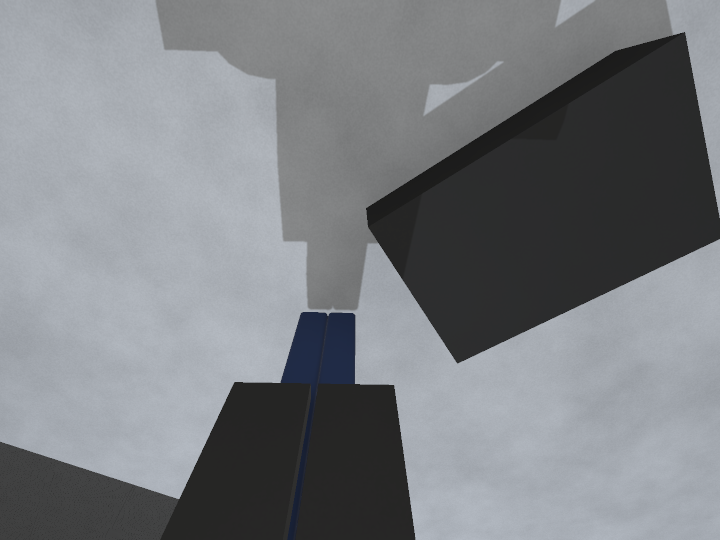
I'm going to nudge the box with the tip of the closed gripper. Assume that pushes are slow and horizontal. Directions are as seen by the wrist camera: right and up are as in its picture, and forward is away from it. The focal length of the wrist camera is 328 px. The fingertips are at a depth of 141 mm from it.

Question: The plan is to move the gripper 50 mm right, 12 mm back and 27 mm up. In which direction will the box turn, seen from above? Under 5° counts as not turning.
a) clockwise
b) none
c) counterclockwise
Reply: b
